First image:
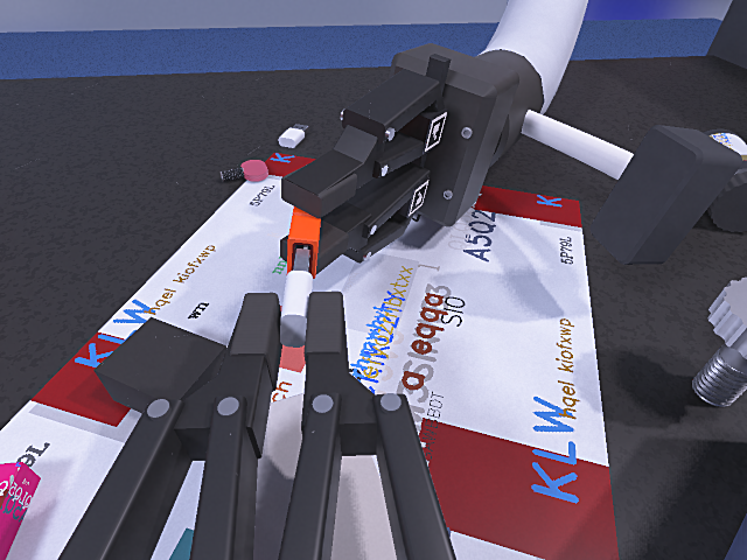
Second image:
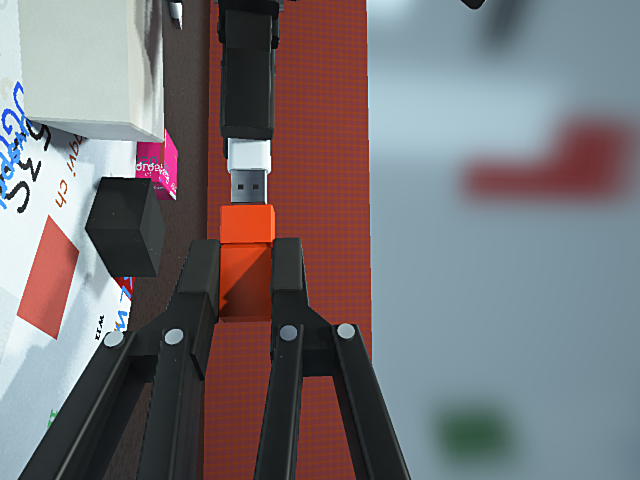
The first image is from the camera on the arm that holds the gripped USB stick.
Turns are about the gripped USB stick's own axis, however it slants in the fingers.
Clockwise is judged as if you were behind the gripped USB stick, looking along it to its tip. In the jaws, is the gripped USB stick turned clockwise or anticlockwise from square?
clockwise
